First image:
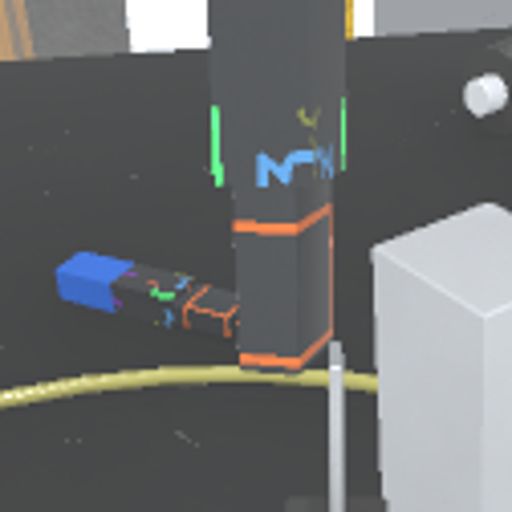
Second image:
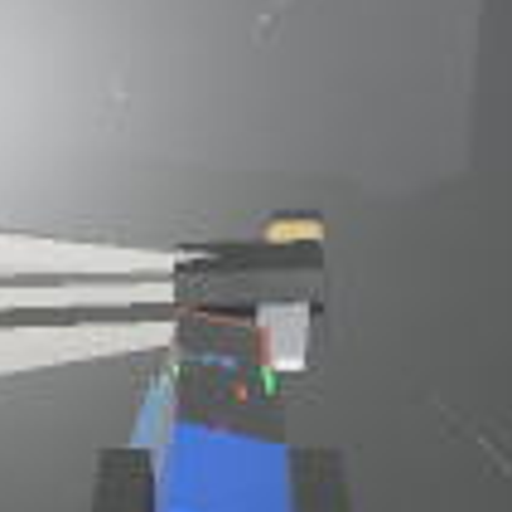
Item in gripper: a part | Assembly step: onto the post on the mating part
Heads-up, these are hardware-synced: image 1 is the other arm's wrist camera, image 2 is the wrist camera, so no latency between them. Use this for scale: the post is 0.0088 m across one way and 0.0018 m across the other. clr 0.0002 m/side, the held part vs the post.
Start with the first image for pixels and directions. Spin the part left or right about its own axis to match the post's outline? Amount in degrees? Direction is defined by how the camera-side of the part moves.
16° right

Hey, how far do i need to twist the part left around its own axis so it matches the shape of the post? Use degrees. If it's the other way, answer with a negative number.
-16

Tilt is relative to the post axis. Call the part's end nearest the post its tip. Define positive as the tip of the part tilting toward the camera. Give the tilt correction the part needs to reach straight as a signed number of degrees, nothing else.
-6

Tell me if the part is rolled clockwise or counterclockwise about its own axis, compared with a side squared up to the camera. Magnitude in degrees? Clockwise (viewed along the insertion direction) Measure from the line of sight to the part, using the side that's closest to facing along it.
19° clockwise

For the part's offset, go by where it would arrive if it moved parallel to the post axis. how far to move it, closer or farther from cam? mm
farther, 9 mm

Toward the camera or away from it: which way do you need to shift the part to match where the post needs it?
Away

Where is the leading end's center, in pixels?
x=288, y=356

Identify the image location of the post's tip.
x=335, y=353

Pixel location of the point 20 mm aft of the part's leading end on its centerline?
x=283, y=193

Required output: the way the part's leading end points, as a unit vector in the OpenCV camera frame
[0.02, 0.96, 0.28]

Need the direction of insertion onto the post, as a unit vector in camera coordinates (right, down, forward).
[0.01, 0.93, 0.38]

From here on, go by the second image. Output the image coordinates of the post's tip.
x=275, y=365

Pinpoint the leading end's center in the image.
x=218, y=338

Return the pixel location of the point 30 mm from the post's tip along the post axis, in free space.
x=263, y=448

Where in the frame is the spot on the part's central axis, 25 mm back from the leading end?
x=218, y=403

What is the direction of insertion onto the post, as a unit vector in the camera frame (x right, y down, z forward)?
[0.15, -0.31, 0.94]

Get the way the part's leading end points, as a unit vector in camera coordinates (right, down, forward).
[0.05, -0.30, 0.95]

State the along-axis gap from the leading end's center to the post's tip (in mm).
3

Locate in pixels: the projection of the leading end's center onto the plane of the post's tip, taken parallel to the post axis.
x=220, y=331

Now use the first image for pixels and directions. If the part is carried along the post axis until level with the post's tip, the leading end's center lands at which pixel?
x=289, y=381
